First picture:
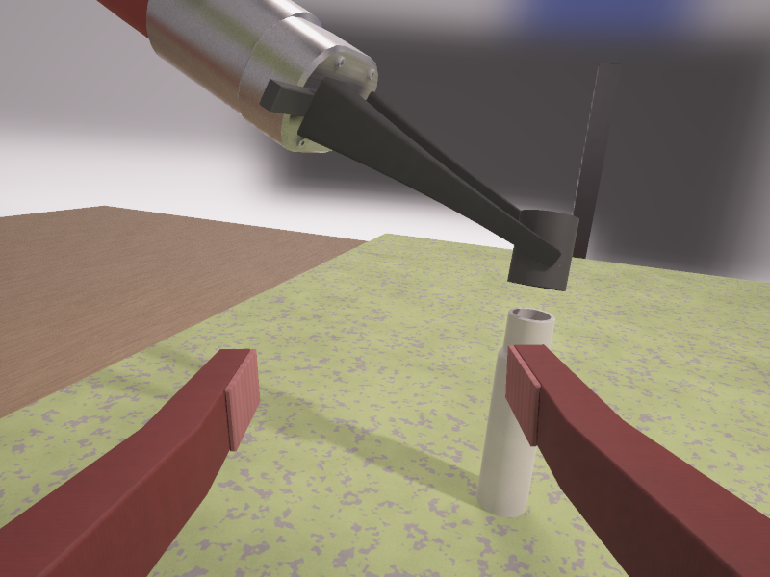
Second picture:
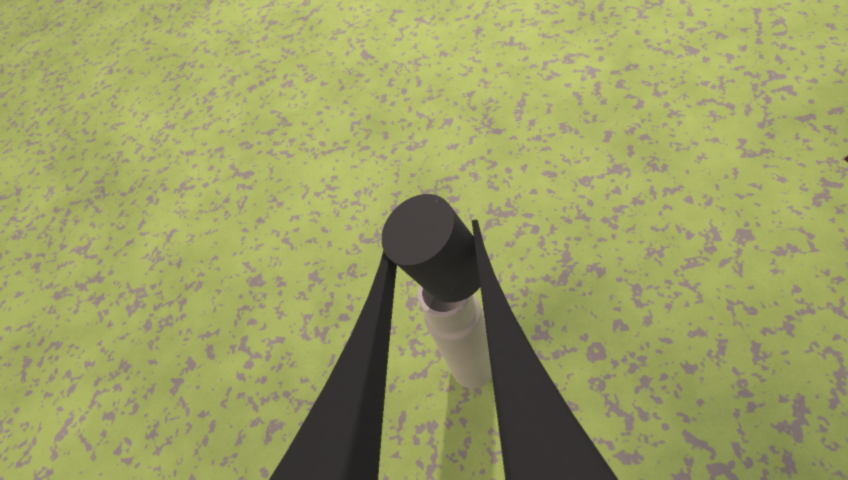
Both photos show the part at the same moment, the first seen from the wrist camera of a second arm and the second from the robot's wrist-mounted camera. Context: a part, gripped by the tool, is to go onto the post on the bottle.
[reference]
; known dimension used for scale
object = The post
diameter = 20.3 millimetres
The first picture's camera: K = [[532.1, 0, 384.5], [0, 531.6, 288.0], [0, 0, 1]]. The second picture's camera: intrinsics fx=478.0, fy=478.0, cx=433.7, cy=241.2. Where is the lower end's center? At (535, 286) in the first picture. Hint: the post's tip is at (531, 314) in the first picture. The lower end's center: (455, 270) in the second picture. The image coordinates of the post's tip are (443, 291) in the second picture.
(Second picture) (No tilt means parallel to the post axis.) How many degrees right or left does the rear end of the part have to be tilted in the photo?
14° right.
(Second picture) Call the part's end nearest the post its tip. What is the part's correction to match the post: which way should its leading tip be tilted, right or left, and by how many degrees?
Left, 14 degrees
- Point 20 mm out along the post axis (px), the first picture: (538, 270)
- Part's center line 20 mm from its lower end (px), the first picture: (544, 239)
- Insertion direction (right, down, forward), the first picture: [-0.08, 0.96, 0.26]
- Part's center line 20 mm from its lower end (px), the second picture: (431, 244)
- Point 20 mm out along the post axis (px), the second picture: (434, 266)
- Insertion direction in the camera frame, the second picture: [0.18, 0.51, 0.84]
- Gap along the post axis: 14.3 mm
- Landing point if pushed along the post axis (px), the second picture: (461, 287)
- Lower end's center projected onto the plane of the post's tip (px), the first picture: (530, 318)
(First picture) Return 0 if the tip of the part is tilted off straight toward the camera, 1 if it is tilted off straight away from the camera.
0
